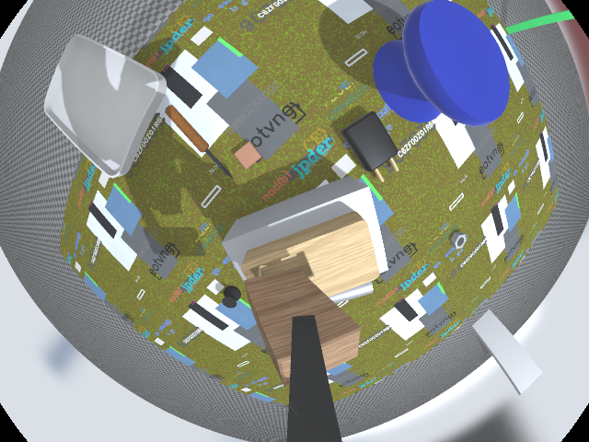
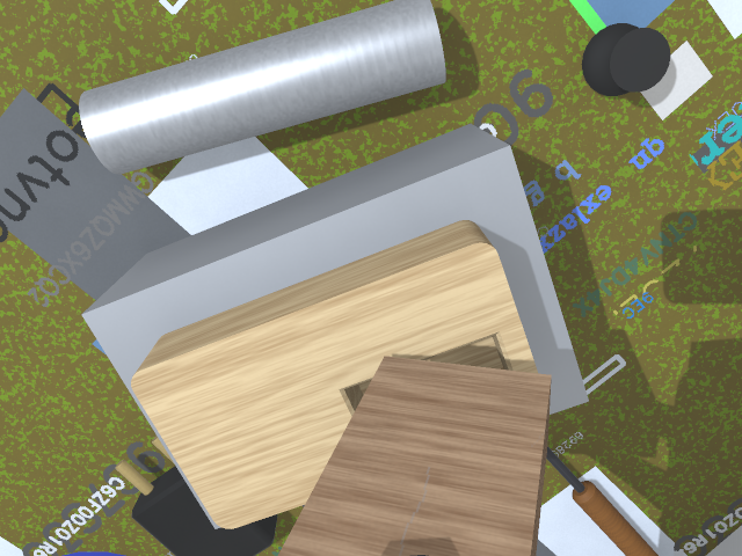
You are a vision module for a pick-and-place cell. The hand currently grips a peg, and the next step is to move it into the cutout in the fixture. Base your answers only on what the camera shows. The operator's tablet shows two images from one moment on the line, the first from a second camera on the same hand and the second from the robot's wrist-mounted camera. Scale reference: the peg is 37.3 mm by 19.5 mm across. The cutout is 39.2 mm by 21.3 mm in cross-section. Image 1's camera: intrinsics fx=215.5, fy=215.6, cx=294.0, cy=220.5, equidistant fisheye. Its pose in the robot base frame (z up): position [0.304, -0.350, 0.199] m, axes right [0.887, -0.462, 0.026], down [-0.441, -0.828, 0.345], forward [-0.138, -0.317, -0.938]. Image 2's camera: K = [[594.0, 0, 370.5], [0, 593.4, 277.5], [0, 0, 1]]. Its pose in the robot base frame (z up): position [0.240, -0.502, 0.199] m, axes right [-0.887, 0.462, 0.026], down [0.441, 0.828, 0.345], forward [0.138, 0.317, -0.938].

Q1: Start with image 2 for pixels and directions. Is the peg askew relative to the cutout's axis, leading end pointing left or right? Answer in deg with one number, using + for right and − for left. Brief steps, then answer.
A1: Leading end at x=466, y=396
30 mm back along its center line: x=436, y=494
If it were straight, that would be at x=494, y=483
The difference has a component of 59.5 px left
At about 5.35 px/mm, that's 59.5 / 5.35 = 11.1 mm
Its rear end leans asin(11.1 / 30) = 22° that way, so its leading end points right
Answer: 22

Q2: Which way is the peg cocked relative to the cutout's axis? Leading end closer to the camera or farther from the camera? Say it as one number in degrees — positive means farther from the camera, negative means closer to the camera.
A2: -3

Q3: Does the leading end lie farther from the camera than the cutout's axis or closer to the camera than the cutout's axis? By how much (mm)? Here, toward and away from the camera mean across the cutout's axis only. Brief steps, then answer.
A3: Image 2: leading end at x=466, y=396, cutout at x=434, y=399
Image 1: leading end at x=272, y=285, cutout at x=282, y=273
Let g be the gap along the axis, d the offset away from image 2's camera, and s the offset to the right in image 2
s ≈ 7.5 mm
In image 2 it looks 0.8 mm out along the axis: 0.54 g + 0.84 d - 0.04 s = 0.8
In image 1 it looks 8.8 mm out along the axis: 0.56 g - 0.78 d + 0.28 s = 8.8
Solving: g = 7.3 mm, d = -3.4 mm
Answer: 3.4 mm closer

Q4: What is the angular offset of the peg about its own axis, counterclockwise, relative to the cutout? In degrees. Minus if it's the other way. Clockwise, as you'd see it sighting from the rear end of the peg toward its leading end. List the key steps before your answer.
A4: Across its leading end, its midline runs from x=394, y=386 to x=544, y=406
Matched to the cutout, that would run from x=398, y=404 to x=541, y=387
So it's rolled about 17° clockwise
Answer: -17

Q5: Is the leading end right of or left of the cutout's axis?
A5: Right

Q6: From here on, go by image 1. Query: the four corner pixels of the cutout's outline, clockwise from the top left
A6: x=250, y=269, x=302, y=251, x=313, y=275, x=263, y=291

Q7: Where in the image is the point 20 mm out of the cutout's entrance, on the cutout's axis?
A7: x=281, y=290

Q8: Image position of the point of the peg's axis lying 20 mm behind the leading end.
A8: x=282, y=300

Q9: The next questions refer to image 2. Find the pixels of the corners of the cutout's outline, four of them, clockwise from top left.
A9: x=344, y=391, x=496, y=336, x=522, y=408, x=375, y=458

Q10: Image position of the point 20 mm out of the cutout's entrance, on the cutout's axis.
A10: x=445, y=449

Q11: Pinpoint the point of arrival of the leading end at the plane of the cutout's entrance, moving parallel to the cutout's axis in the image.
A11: x=460, y=380

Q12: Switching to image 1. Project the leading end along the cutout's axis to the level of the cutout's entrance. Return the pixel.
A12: x=273, y=279
